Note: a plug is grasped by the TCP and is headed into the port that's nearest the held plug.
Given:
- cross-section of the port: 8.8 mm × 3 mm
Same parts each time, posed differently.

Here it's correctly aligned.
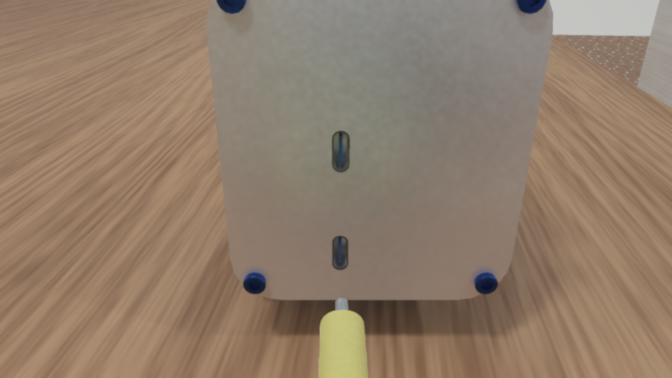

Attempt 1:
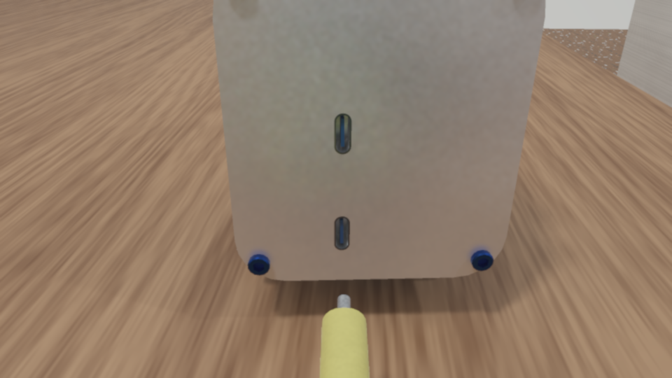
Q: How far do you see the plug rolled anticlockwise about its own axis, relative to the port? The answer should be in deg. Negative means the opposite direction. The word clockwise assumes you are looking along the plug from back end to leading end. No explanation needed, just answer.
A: 0

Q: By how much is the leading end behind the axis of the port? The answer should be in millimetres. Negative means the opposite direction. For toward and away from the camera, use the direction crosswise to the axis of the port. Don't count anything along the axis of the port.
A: 0.9

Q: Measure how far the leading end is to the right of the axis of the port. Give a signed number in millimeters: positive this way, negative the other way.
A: -1.1

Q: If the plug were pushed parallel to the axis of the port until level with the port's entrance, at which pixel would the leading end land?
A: x=337, y=237

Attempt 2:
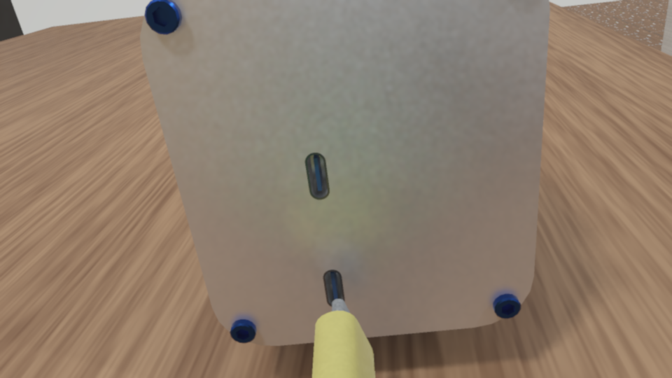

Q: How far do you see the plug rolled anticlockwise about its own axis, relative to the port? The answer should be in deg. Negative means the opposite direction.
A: 16

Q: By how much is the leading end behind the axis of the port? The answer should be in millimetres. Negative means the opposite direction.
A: 1.8

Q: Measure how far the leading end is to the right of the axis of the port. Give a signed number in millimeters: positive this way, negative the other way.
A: 2.0

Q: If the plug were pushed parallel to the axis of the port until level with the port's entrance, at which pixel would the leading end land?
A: x=343, y=295

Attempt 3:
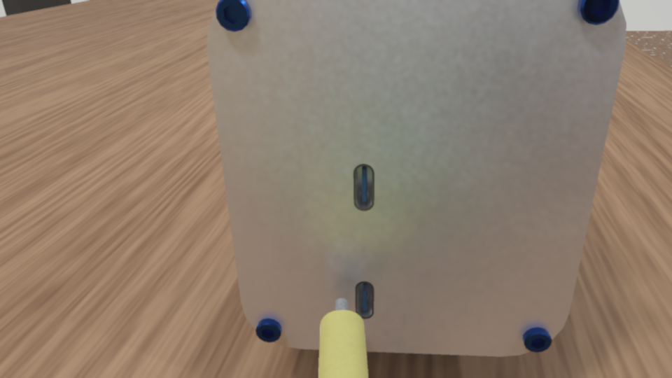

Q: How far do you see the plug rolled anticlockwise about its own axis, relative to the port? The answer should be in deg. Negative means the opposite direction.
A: -2

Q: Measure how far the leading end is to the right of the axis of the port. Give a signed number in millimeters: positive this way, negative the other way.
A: -4.4

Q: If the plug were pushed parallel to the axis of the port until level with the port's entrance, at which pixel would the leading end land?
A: x=343, y=299

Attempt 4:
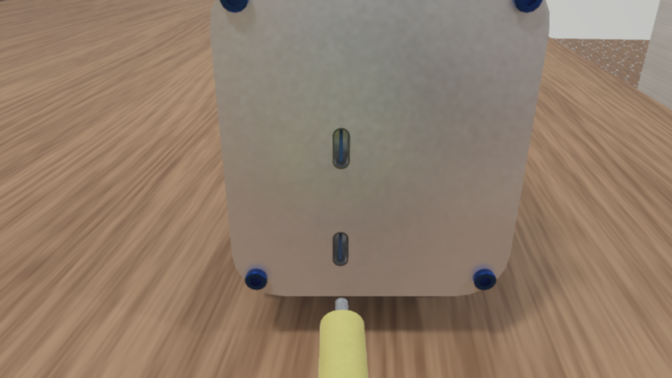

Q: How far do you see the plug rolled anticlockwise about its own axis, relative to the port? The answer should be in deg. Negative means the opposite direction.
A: 0

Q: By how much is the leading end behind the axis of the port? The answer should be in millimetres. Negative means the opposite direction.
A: 0.1

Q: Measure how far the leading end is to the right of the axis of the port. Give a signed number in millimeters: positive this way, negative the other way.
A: -0.1

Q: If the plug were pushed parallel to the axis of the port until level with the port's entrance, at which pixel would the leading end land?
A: x=340, y=249

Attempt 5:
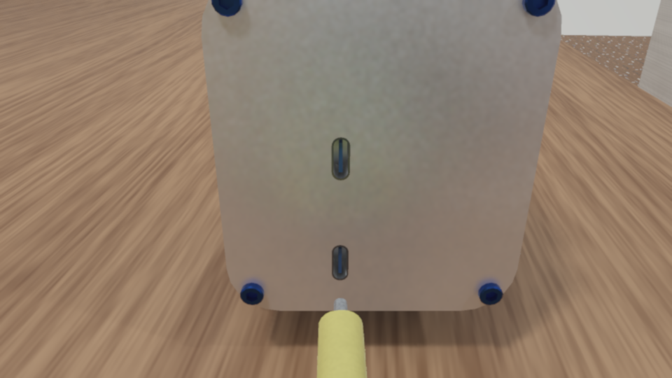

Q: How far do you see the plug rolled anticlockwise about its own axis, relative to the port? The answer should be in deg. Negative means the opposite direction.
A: 5

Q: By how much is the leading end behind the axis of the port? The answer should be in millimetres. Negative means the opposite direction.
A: 0.1

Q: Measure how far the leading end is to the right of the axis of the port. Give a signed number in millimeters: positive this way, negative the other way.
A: 0.1

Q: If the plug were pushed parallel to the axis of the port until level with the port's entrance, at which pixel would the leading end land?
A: x=340, y=263

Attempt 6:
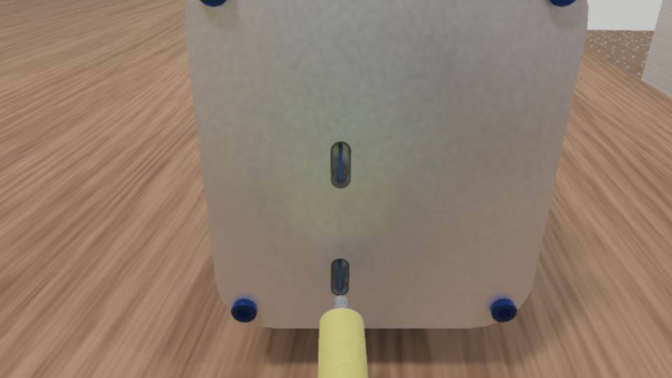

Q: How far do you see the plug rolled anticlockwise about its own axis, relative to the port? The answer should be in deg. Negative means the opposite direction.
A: 0

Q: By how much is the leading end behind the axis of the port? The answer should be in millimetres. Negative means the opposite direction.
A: 2.2

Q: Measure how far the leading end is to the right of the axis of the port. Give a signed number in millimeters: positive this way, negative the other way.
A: 0.0

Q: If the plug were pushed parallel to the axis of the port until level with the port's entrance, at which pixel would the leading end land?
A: x=340, y=285

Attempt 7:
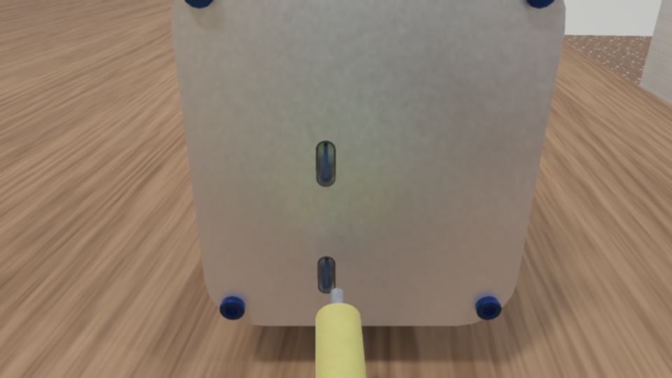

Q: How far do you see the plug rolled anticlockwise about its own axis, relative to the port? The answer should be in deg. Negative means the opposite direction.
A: 0

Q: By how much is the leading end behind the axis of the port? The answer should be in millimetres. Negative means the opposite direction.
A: -0.3

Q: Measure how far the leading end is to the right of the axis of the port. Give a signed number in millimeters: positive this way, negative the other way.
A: 2.1

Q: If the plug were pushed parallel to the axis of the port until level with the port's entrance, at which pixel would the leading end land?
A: x=336, y=274
